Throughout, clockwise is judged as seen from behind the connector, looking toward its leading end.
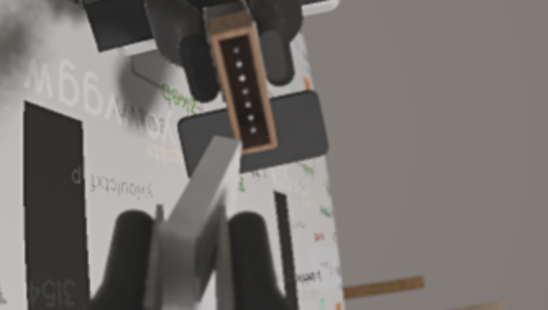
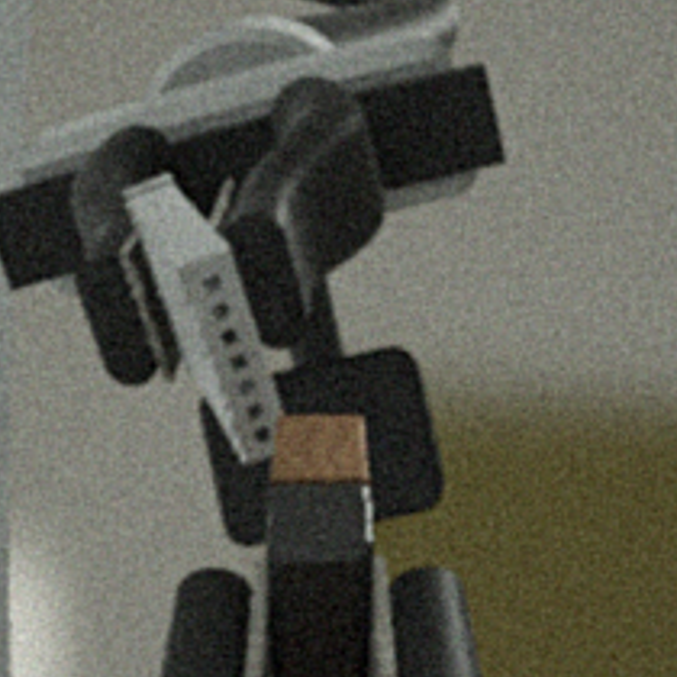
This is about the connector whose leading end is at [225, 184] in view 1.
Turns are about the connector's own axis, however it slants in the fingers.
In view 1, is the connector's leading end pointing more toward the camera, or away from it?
Away

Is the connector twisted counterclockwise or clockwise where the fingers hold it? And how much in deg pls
0°
